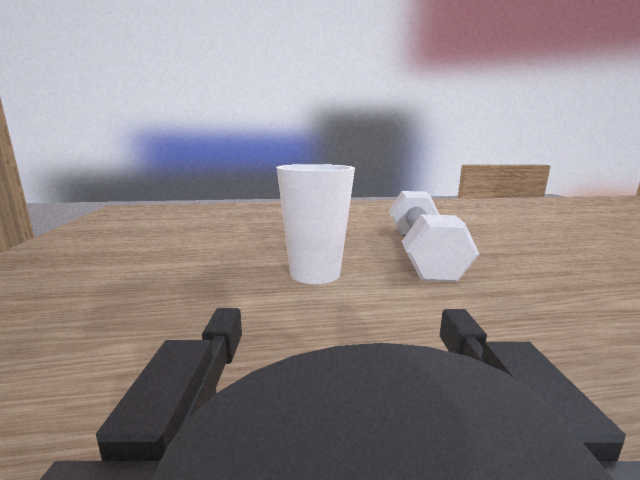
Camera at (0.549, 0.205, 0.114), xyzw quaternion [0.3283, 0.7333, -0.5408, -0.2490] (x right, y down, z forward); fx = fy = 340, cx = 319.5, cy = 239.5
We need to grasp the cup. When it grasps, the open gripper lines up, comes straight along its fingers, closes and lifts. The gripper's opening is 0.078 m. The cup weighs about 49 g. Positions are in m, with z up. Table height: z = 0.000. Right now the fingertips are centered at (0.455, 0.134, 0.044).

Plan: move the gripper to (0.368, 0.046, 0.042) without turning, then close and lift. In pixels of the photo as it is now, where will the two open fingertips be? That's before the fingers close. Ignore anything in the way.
(266, 237) and (371, 238)

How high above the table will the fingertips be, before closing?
0.042 m

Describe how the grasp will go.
The fingers miss it, and close on air.

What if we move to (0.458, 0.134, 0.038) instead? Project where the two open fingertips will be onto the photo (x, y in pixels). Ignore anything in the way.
(235, 339) and (435, 340)

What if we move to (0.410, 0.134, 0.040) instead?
(317, 295) and (476, 296)

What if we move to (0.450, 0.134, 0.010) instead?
(256, 388) and (436, 389)

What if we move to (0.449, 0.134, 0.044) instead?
(253, 316) and (446, 317)

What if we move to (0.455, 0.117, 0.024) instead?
(220, 348) and (397, 349)

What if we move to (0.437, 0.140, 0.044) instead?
(284, 310) and (471, 311)

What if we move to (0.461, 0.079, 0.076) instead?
(151, 222) and (323, 223)
